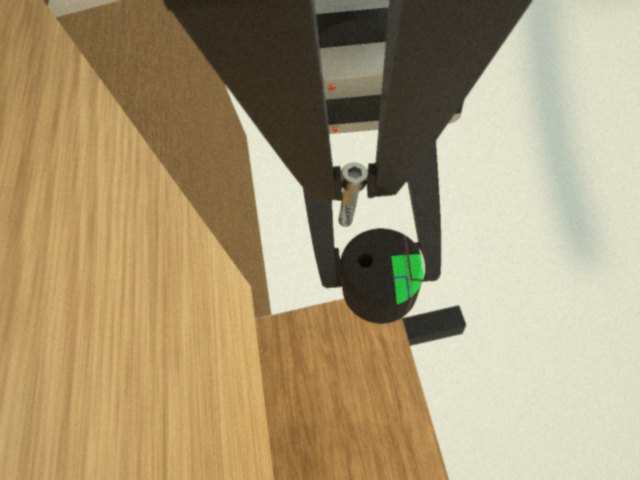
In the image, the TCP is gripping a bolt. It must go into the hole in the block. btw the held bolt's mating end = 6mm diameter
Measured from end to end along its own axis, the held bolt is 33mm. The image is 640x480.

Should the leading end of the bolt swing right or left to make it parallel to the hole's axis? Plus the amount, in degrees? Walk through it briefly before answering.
Leading end at (345, 221)
30 mm back along its center line: (353, 178)
If it were straight, that would be at (342, 178)
The difference has a component of 11.8 px right
At about 2.94 px/mm, that's 11.8 / 2.94 = 4.0 mm
Its tail end leans asin(4.0 / 30) = 8° that way, so its leading end points left
Answer: Right, 8°
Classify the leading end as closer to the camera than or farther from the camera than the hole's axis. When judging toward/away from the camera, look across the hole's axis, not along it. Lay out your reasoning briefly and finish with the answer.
Leading end at (345, 221), hole at (365, 260)
Gap along the axis ≈ 26.4 mm
Pushed straight in, it lands at (347, 249)
Its miss has a component of 11.8 px farther from the camera
Scale that way ≈ 2.03 px/mm
Offset = 11.8 / 2.03 = 5.8 mm
Answer: Farther
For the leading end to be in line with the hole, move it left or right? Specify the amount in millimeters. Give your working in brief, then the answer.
Leading end at (345, 221), hole at (365, 260)
Gap along the axis ≈ 26.4 mm
Pushed straight in, it lands at (347, 249)
Its miss has a component of 17.6 px left
Scale that way ≈ 2.23 px/mm
Offset = 17.6 / 2.23 = 7.9 mm
Answer: Right, 7.9 mm
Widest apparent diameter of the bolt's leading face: 15 px
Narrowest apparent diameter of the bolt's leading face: 12 px
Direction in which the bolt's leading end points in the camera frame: [-0.05, 0.46, 0.89]
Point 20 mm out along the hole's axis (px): (365, 240)
